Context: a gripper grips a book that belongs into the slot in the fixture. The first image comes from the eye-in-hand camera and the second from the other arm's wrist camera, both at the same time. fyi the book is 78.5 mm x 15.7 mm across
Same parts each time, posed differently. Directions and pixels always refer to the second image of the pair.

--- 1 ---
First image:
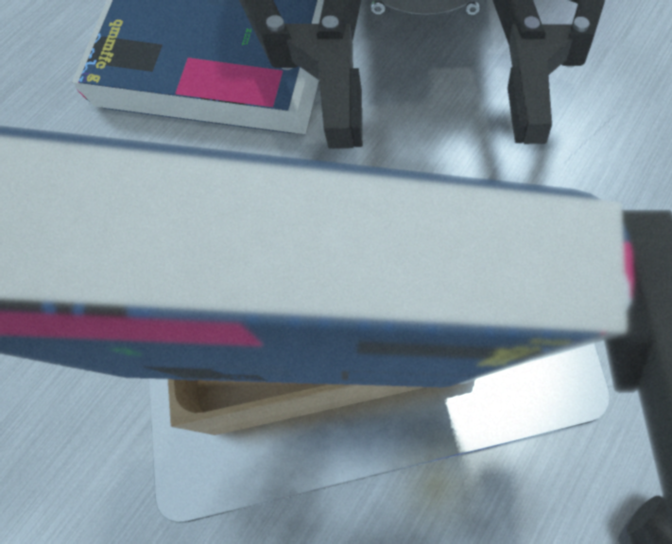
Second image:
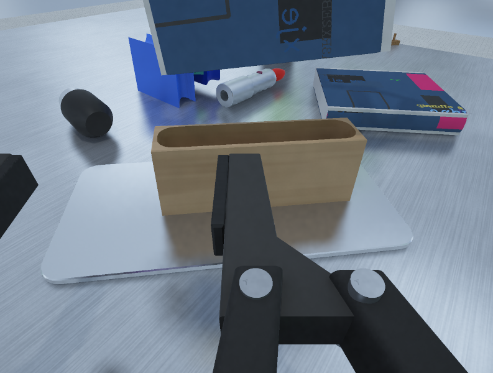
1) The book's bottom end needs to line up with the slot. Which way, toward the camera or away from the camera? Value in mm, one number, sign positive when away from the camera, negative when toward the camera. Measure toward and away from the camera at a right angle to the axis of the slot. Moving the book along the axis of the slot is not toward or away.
-4.1
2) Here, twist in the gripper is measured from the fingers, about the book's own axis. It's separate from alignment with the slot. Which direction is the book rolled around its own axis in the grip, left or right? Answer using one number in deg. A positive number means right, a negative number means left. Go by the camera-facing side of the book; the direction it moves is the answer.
-1
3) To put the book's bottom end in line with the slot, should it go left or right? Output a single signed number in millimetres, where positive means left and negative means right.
+2.1
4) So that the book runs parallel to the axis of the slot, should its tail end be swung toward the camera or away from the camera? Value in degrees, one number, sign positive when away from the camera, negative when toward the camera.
-5
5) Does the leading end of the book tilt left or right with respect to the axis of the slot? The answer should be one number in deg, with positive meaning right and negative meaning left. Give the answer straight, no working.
+9
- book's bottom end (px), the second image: [269, 59]
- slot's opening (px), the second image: [259, 132]
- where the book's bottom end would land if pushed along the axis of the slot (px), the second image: [264, 128]
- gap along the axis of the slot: 26.9 mm

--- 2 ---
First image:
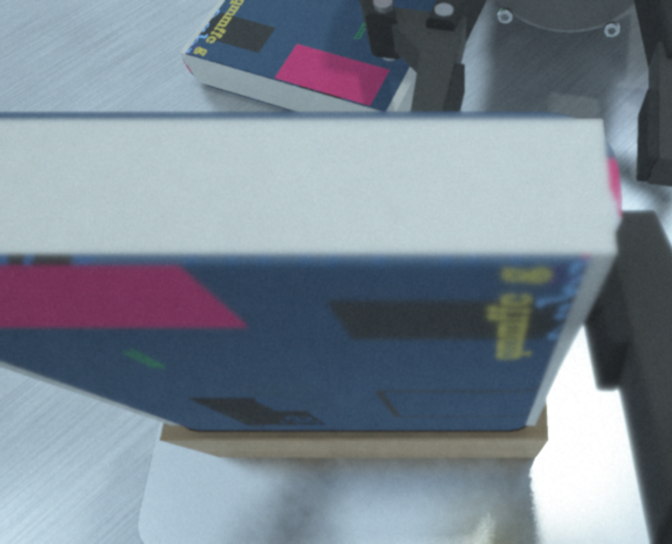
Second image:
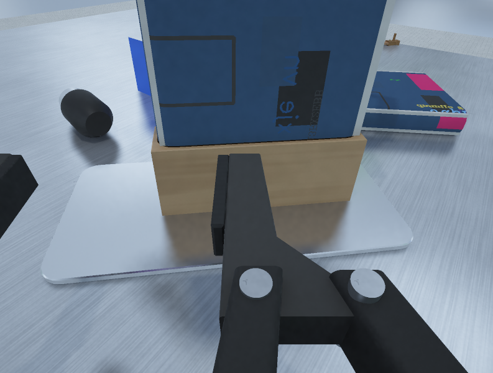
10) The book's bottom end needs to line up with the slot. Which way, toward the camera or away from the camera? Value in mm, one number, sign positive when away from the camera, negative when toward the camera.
0.0
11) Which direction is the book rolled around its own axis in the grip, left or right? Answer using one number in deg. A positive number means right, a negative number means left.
0
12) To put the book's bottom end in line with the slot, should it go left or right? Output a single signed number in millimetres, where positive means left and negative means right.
0.0
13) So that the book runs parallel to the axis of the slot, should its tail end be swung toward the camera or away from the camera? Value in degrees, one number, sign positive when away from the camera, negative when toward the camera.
0
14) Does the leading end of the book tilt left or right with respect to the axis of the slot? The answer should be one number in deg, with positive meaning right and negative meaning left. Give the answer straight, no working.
0
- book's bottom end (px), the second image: [259, 132]
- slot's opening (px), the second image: [259, 132]
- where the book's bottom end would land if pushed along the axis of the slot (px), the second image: [259, 132]
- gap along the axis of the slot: 0.2 mm

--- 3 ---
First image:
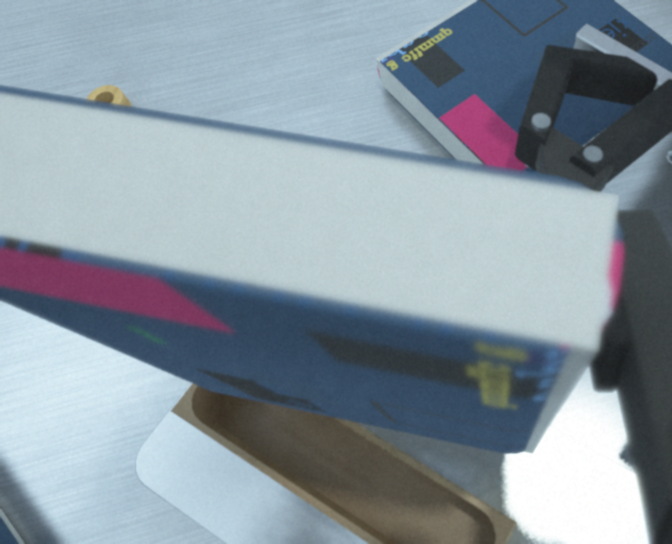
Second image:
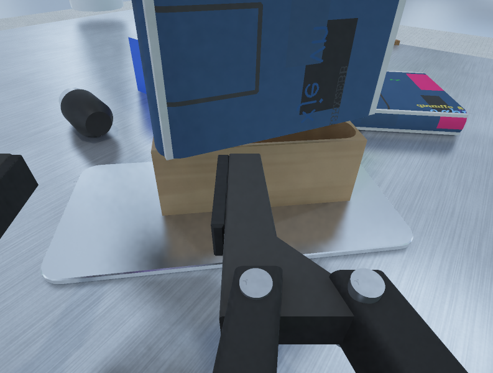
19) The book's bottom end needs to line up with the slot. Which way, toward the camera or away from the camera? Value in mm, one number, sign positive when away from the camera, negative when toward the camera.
+16.4
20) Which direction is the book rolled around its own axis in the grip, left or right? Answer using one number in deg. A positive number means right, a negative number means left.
-12
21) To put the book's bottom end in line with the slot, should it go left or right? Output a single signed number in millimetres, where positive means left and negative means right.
+4.8
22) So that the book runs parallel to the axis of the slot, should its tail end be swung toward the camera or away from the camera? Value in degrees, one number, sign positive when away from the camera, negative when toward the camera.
-1
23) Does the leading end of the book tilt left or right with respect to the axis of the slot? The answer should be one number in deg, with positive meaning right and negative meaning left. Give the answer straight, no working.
0
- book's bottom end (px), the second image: [272, 125]
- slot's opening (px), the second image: [259, 132]
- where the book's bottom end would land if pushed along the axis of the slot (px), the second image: [270, 154]
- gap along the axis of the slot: 11.5 mm

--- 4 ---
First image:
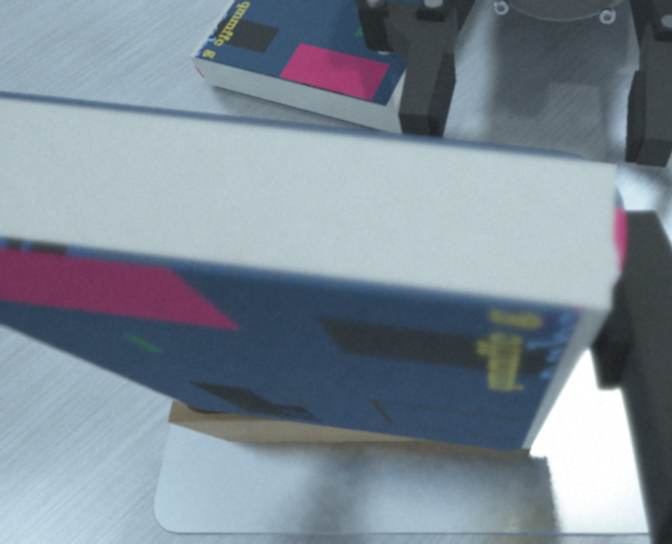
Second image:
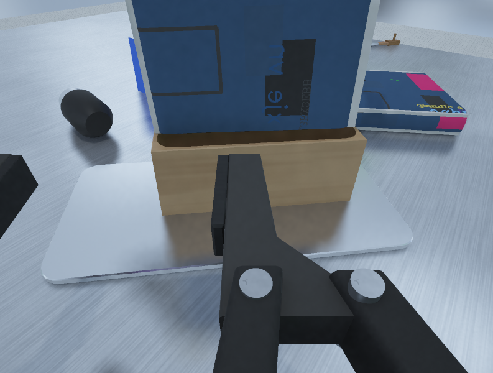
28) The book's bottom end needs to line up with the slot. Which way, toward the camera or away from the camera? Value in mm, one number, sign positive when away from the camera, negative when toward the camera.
-4.0
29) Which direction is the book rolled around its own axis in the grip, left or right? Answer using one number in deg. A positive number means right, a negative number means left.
-7
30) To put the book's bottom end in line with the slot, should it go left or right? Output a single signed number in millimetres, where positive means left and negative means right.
-2.8
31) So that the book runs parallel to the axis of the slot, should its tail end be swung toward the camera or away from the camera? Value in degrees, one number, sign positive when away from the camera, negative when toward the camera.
+1
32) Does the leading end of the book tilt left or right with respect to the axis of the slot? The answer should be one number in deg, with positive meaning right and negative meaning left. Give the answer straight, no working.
+3
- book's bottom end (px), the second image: [252, 122]
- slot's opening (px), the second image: [259, 132]
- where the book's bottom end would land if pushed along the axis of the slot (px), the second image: [252, 127]
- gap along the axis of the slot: 2.4 mm
